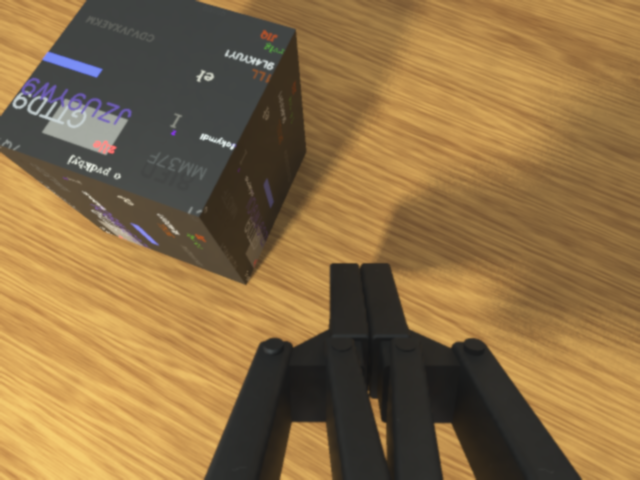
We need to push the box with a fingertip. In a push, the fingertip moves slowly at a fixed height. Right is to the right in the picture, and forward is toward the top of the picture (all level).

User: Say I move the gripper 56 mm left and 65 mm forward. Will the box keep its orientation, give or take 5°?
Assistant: No.
